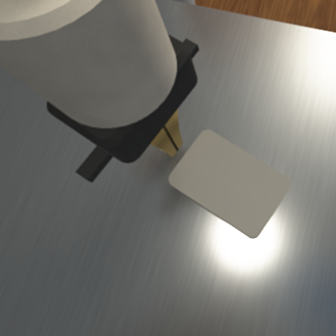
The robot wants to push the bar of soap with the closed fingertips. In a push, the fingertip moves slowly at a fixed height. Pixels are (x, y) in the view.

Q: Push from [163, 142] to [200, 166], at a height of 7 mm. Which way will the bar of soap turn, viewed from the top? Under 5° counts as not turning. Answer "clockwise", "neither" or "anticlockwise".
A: neither
